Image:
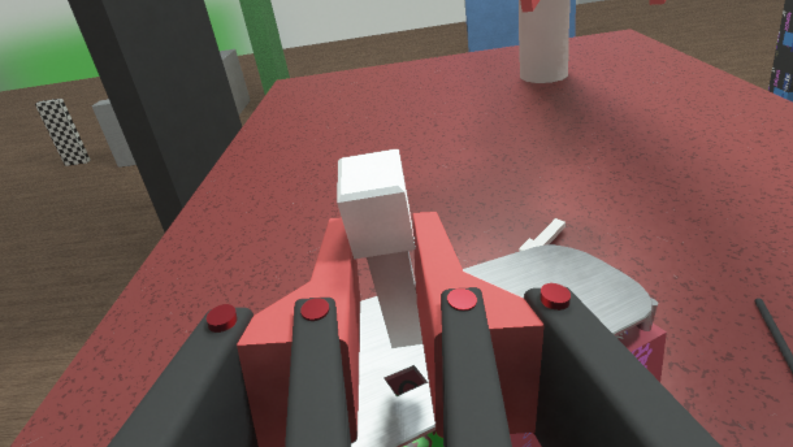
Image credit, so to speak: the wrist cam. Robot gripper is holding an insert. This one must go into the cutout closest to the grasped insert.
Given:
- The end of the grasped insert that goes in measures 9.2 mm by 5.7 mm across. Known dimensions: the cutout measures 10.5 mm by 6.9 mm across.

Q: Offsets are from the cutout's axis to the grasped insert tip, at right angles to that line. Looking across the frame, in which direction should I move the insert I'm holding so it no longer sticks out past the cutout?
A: To the right.
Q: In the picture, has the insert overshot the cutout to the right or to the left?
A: It has overshot to the left.
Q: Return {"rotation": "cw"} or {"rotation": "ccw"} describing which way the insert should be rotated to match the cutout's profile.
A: {"rotation": "ccw"}
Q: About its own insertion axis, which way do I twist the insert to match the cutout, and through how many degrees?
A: Counterclockwise, through 28 degrees.
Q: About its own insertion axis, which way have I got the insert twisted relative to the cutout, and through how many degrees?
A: Clockwise, through 28 degrees.
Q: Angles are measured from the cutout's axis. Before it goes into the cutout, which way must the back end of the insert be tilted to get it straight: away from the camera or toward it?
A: The back end must be tilted 20° away from the camera.
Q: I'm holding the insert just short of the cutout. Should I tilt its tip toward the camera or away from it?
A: Toward the camera.
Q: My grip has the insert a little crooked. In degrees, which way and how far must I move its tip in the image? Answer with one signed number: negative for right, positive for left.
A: 11°
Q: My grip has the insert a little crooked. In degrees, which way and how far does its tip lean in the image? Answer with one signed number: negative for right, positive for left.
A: -11°
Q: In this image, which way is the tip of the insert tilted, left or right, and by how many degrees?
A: Right, 11 degrees
